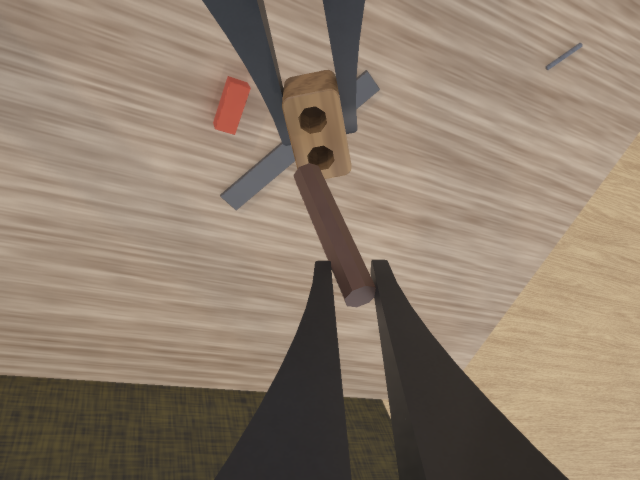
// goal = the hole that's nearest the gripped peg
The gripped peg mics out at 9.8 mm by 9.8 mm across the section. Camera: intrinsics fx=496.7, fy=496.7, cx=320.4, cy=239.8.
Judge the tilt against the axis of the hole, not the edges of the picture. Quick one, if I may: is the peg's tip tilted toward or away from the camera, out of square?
Toward

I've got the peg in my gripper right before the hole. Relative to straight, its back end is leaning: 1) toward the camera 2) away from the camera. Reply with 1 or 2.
2

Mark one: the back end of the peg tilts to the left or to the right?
right

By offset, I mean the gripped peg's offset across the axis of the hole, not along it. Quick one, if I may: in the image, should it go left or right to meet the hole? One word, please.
right

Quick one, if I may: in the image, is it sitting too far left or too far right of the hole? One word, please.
left

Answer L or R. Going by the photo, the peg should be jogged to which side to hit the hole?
R

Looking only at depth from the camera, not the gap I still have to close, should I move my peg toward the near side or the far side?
Toward the far side.

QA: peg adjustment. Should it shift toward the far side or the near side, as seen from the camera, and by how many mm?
Far side, 0.9 mm

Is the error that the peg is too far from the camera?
No
